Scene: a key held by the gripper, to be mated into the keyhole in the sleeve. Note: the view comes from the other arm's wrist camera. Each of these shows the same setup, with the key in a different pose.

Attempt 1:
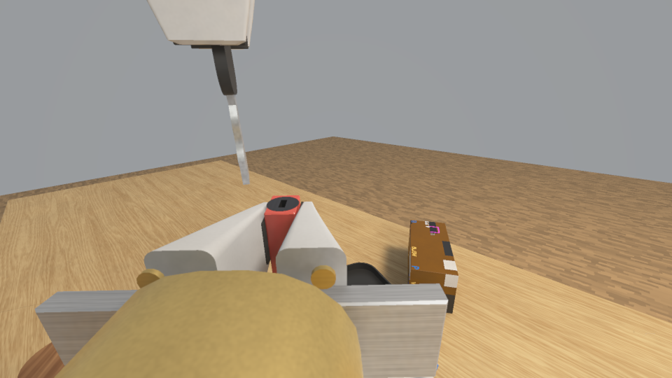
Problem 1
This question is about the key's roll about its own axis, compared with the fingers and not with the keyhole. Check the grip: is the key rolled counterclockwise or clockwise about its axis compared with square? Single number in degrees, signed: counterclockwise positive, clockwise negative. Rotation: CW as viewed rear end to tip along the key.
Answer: 0

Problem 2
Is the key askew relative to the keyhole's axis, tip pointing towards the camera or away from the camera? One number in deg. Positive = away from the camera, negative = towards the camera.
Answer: -3
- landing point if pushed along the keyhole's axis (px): (250, 207)
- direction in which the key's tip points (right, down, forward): [0.05, 0.93, 0.37]

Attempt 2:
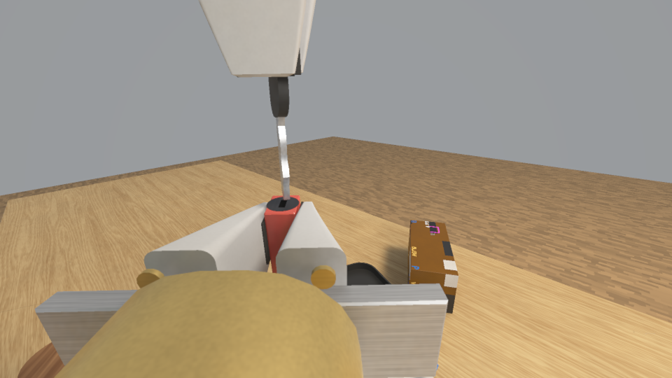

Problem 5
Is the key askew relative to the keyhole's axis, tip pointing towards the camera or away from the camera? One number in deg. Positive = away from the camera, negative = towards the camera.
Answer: -8
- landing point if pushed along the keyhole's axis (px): (287, 203)
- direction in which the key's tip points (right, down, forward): [0.02, 0.96, 0.27]

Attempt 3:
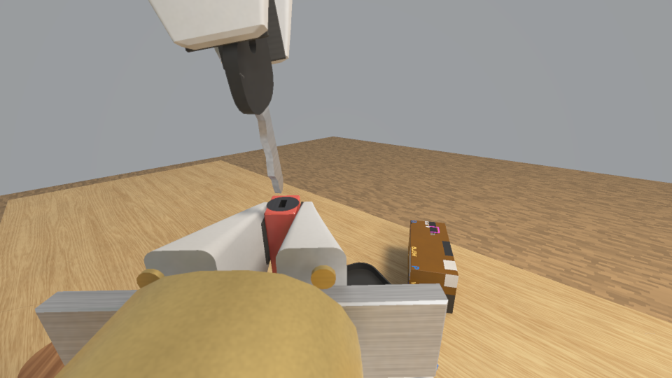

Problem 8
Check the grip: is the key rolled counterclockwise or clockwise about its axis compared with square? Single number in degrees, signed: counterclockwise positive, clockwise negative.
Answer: -8

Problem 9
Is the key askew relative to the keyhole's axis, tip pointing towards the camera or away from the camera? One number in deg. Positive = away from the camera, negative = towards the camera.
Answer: 16
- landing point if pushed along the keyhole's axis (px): (281, 213)
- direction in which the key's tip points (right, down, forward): [0.03, 0.76, 0.65]

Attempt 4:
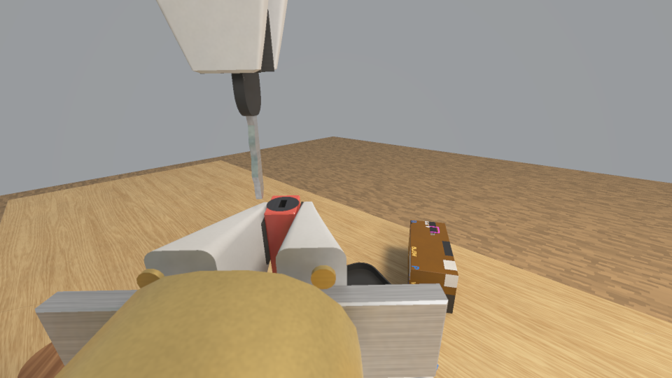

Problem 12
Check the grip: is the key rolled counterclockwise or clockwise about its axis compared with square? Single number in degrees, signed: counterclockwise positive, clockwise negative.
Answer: 0

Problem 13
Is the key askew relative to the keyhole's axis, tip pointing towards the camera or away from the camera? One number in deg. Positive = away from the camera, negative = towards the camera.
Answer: -5
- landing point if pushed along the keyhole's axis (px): (260, 204)
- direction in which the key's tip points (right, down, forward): [0.01, 0.95, 0.32]
